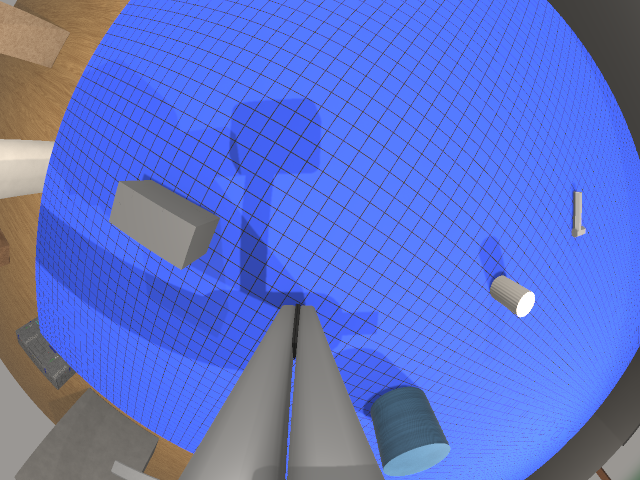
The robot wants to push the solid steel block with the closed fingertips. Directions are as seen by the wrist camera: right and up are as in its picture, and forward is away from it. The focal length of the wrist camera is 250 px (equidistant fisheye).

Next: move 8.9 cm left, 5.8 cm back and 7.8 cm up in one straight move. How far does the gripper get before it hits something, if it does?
About 5.8 cm

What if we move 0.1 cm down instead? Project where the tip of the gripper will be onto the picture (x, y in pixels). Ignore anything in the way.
(298, 313)

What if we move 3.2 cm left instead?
(244, 310)

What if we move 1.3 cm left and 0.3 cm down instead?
(276, 316)
